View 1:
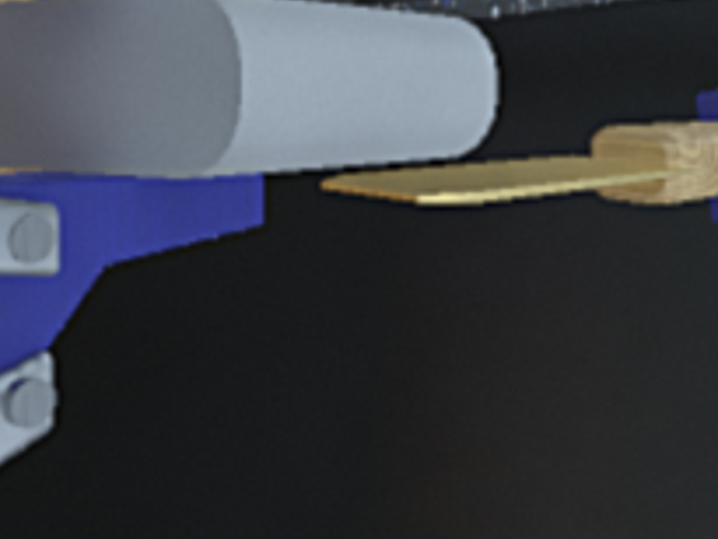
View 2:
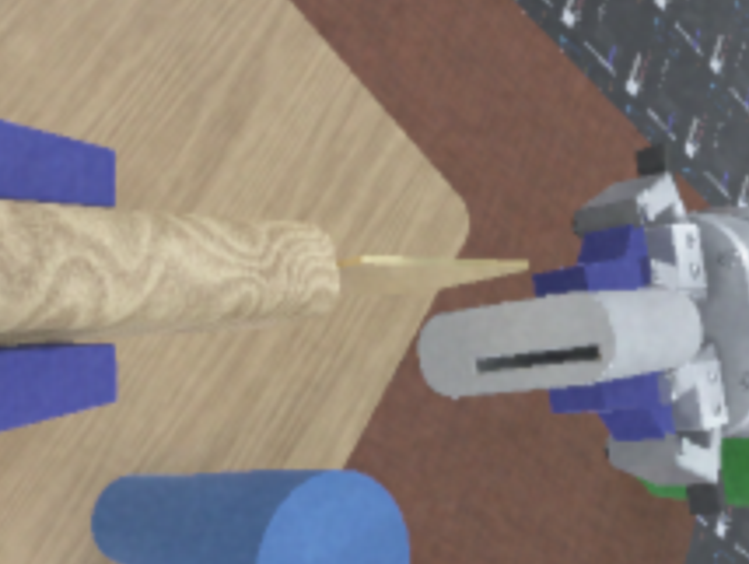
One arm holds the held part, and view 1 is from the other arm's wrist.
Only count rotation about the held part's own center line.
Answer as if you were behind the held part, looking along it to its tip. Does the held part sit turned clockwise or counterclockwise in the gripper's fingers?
Counterclockwise

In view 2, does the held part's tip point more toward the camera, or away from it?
Away

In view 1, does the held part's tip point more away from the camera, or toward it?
Toward
